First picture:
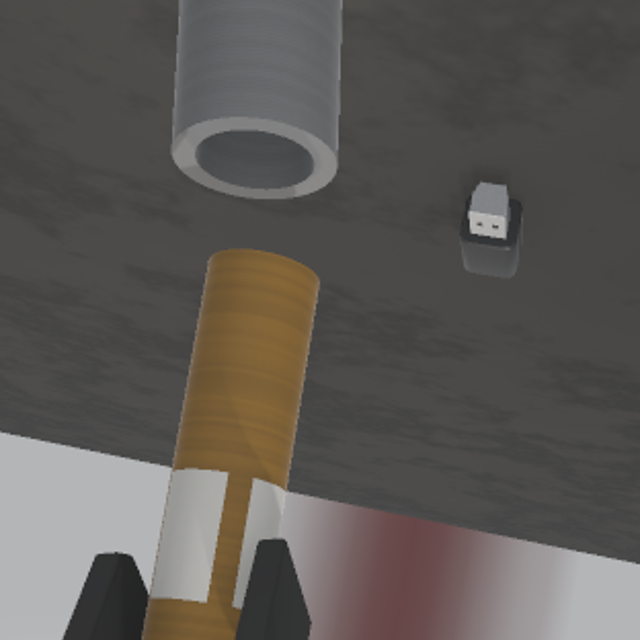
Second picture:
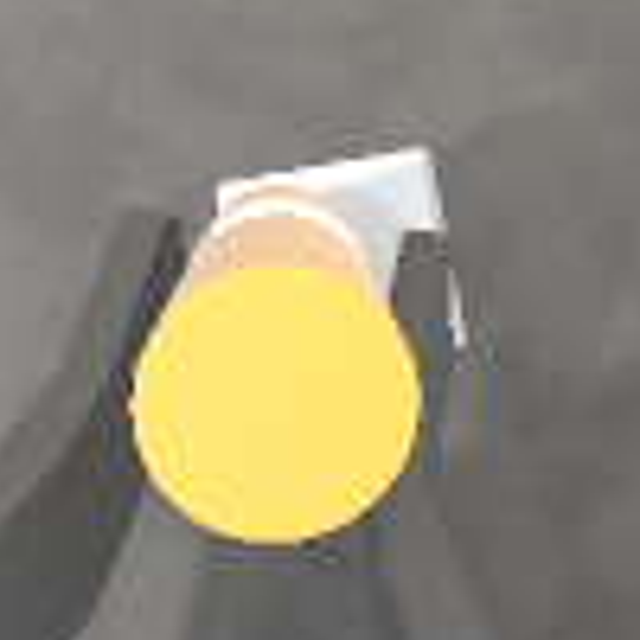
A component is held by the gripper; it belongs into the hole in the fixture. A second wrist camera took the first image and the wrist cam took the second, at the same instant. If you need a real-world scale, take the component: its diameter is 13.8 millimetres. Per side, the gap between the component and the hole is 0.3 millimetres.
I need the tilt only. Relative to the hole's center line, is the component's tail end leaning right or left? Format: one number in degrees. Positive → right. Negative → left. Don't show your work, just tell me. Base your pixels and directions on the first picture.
-7
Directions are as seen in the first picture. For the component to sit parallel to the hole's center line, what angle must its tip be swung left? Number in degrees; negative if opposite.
7
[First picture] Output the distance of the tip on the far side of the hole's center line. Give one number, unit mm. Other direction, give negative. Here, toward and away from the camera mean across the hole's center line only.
5
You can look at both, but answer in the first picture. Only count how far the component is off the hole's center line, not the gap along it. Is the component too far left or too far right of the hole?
right
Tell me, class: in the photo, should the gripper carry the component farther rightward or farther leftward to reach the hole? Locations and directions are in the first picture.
It should carry it farther leftward.
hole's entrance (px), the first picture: (255, 161)
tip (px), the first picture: (264, 273)
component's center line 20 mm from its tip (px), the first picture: (238, 427)
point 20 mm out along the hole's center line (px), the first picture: (248, 316)
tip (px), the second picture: (279, 258)
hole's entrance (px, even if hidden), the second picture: (292, 301)
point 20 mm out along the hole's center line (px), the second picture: (266, 321)
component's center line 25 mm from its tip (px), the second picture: (279, 284)
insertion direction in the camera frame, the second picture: [-0.10, -0.05, 0.99]
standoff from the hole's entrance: 12 mm
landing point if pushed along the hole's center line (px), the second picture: (294, 250)
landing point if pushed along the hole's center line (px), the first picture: (268, 181)
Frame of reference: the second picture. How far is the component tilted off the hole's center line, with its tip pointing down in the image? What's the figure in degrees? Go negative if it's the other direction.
-1
